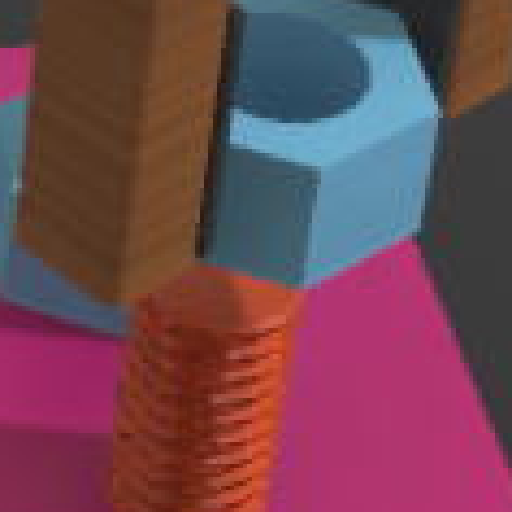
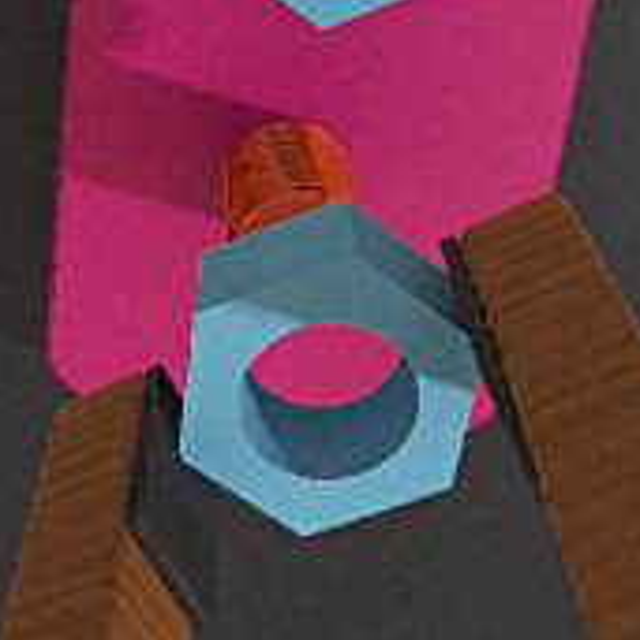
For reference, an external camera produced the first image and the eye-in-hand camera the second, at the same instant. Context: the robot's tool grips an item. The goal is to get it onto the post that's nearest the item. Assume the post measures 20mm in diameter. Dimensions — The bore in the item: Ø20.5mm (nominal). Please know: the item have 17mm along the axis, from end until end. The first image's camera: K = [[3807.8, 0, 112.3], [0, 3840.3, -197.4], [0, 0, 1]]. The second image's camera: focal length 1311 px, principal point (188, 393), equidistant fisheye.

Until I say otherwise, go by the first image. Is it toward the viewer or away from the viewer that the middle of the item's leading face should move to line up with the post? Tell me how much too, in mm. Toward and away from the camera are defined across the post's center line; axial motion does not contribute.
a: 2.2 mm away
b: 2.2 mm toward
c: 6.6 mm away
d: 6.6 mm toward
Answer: a
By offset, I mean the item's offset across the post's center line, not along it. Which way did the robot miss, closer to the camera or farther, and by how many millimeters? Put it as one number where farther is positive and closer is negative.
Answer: -2.2 mm
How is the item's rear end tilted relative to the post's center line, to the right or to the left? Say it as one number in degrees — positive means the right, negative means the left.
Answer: -1
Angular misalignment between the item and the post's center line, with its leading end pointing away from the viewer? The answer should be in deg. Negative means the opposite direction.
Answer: 1
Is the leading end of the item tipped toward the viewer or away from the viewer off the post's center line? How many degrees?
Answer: 1° away
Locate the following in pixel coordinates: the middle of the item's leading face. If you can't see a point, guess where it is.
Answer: (262, 187)
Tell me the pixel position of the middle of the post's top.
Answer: (220, 276)
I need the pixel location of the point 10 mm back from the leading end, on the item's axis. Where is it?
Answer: (273, 117)
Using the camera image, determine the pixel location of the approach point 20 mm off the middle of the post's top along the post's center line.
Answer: (244, 136)
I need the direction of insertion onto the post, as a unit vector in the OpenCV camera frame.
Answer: [-0.12, 0.85, 0.51]
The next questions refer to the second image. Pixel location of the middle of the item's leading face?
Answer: (322, 335)
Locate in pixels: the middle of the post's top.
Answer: (300, 262)
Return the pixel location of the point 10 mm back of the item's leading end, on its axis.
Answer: (325, 374)
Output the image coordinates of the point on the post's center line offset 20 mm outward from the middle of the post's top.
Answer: (311, 329)
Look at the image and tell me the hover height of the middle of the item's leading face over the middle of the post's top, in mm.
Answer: 15.0
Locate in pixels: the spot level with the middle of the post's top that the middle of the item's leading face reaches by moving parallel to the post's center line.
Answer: (313, 285)
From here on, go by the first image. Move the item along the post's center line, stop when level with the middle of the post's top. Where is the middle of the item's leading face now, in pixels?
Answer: (244, 292)
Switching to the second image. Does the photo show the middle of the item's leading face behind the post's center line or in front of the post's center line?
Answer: behind
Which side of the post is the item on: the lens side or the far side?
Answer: the far side
